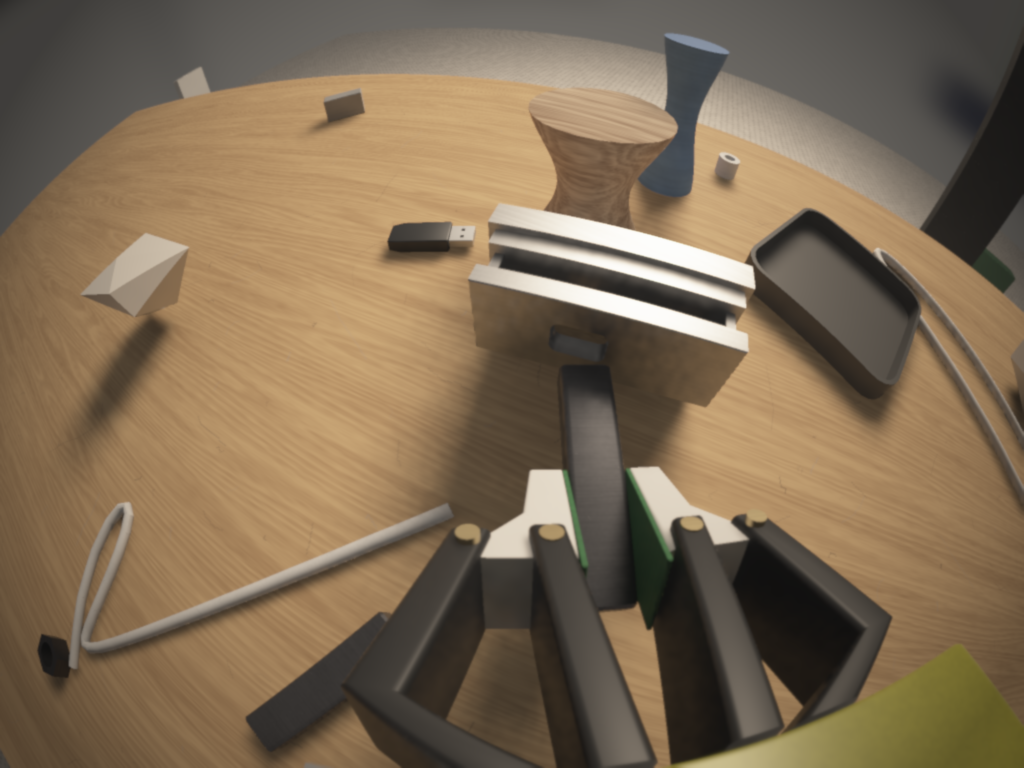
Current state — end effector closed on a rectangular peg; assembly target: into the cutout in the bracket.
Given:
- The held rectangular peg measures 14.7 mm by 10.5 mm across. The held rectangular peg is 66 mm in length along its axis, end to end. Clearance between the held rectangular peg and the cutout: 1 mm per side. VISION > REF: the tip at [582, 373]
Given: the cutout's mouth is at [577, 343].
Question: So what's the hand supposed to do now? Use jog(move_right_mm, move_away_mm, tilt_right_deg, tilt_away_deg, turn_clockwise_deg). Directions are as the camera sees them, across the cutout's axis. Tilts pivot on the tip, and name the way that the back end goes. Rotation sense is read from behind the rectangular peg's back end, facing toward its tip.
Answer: jog(-3.7, -6.6, -18, 3, 0)

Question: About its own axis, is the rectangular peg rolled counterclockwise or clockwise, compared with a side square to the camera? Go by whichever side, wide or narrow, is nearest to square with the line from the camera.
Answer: clockwise
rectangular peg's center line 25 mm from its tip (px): [591, 452]
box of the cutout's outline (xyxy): [547, 322, 610, 363]
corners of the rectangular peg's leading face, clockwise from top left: [562, 364], [607, 364], [601, 382], [559, 382]
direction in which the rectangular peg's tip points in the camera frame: [0.00, -0.83, 0.56]
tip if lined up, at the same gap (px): [573, 357]
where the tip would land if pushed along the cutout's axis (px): [586, 360]
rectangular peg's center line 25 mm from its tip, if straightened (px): [561, 450]
